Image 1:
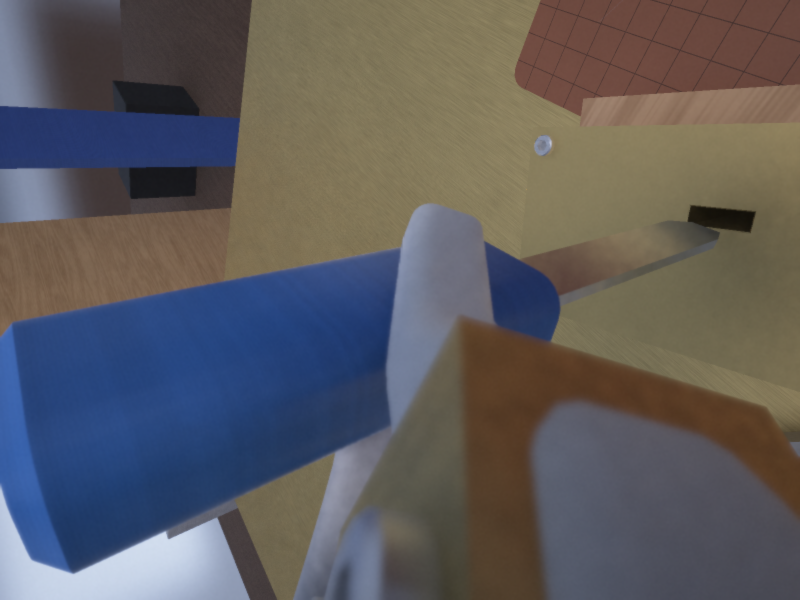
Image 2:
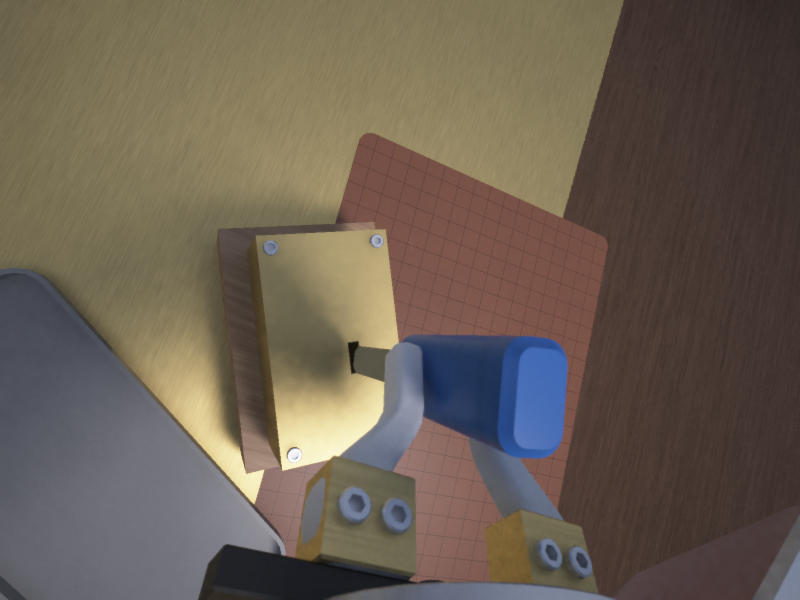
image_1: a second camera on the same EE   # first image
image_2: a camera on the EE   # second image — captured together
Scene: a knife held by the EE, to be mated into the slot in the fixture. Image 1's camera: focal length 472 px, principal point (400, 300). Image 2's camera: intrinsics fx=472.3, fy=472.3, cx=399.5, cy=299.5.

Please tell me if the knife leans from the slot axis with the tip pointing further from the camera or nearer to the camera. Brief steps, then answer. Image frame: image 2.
If it were straight, the knife would be seen about 17° from end-on
It's seen about 15° from end-on
Its rear end leans 17 - 15 = 2° nearer to the camera, so its tip points further from the camera
Answer: further

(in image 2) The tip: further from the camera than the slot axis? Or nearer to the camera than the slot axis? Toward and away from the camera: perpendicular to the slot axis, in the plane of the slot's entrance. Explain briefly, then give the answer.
Image 2: tip at (355, 358), slot at (355, 357)
Image 1: tip at (704, 229), slot at (718, 218)
Let g be the gap along the axis, d the offset away from image 2's camera, and s the offset downward in image 2
s ≈ 0.5 mm
In image 2 it looks 0.2 mm out along the axis: 0.3 g + 0.95 d = 0.2
In image 1 it looks 3.1 mm out along the axis: 0.31 g - 0.64 d - 0.71 s = 3.1
Solving: g = 7.0 mm, d = -2.0 mm
Answer: nearer

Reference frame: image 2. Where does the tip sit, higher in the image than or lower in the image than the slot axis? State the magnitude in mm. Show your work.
Tip at (355, 358), slot at (355, 357)
Gap along the axis ≈ 7.1 mm
Pushed straight in, it lands at (350, 357)
Its miss has a component of 1.2 px toward the bottom of the picture
Scale that way ≈ 2.24 px/mm
Offset = 1.2 / 2.24 = 0.5 mm
Answer: lower, 0.5 mm

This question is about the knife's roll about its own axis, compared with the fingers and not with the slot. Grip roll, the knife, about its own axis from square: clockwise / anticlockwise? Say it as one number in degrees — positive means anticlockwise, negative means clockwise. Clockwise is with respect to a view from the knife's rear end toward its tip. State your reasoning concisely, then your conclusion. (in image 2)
Across its tip, its midline runs from (354, 366) to (356, 351)
Square in the fingers, that would run from (352, 365) to (357, 351)
So it's rolled about 14° anticlockwise
Answer: 14

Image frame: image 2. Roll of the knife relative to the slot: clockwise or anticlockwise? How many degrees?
clockwise, 14°

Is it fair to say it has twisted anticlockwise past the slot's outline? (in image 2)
No
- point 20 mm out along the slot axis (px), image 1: (685, 225)
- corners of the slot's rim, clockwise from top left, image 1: (690, 205), (754, 212), (749, 232), (686, 224)
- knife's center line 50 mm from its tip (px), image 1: (587, 266)
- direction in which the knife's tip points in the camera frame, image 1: [0.79, -0.22, 0.58]
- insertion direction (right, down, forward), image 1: [0.78, -0.18, 0.60]
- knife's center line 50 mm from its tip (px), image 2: (392, 366)
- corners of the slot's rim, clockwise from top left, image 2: (348, 342), (358, 341), (361, 371), (351, 373)
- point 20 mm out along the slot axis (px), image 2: (369, 360)
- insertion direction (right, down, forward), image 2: [-0.38, 0.05, 0.92]
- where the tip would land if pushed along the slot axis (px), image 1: (715, 226)

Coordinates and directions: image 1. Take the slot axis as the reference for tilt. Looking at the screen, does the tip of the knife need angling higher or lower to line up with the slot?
Lower

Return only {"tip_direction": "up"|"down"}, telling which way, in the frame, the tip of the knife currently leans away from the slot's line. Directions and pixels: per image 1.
{"tip_direction": "up"}

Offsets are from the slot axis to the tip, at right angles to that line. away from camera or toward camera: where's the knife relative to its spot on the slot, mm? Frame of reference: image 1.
away from camera, 1.0 mm

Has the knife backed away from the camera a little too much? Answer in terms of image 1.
Yes
